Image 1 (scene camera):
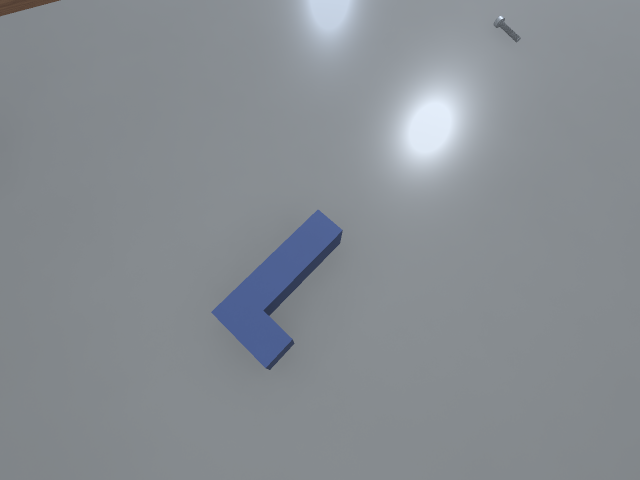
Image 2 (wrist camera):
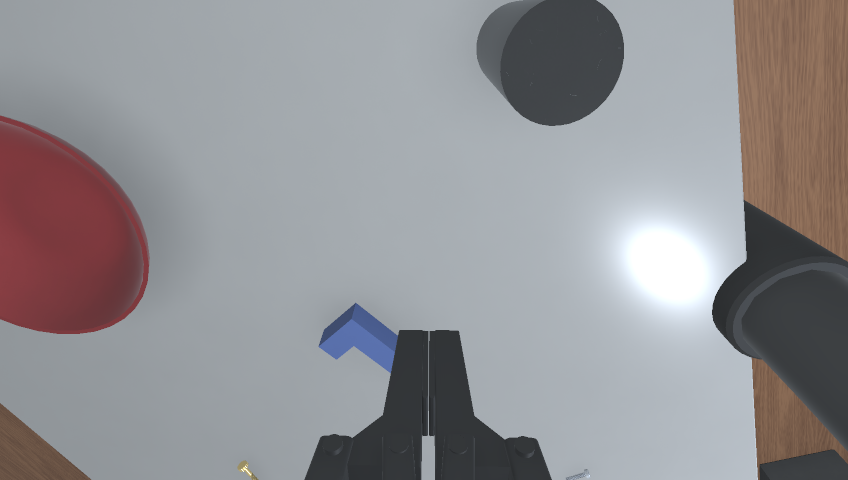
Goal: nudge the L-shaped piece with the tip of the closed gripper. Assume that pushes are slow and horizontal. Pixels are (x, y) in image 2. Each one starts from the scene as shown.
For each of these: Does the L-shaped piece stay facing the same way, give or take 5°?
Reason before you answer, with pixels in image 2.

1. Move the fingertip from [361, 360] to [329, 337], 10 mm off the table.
Center of mass: [373, 343]
Looking along the push, its line passes 19 mm left of the center of mass.
Pushing on the left turns it clockwise.
Answer: No.

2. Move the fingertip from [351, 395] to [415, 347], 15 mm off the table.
Center of mass: [373, 343]
Looking along the push, its line passes 21 mm right of the center of mass.
Pushing on the right turns it counterclockwise.
Answer: No.

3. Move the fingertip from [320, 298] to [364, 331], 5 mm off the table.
Center of mass: [373, 343]
The line of the push goes through the center of mass.
That leaves almost no lever to turn it.
Answer: Yes.
